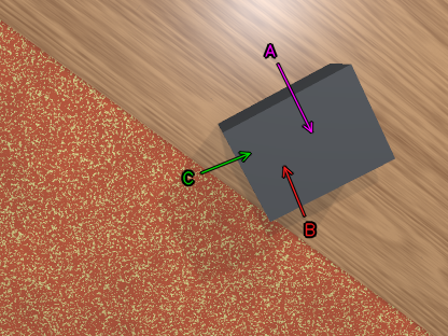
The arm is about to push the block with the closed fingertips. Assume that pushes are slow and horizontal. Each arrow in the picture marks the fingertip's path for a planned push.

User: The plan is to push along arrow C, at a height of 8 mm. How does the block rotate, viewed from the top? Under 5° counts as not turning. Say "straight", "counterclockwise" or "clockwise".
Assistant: straight
